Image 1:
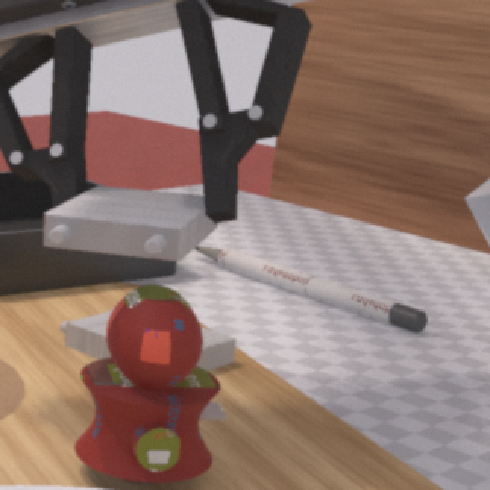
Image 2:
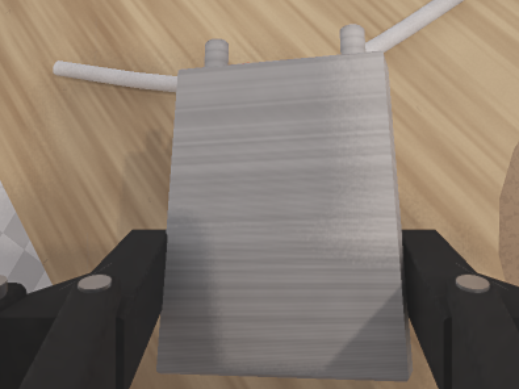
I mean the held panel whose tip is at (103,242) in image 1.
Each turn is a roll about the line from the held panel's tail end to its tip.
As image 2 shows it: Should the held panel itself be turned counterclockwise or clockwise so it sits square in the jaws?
Clockwise
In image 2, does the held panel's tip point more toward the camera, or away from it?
Away
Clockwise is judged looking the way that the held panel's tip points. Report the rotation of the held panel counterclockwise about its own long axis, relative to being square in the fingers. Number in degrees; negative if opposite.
+15
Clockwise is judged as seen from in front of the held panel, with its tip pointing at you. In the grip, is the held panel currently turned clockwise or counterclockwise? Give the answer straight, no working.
Clockwise
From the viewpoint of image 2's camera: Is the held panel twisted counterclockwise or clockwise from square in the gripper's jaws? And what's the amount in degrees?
Counterclockwise, 15°
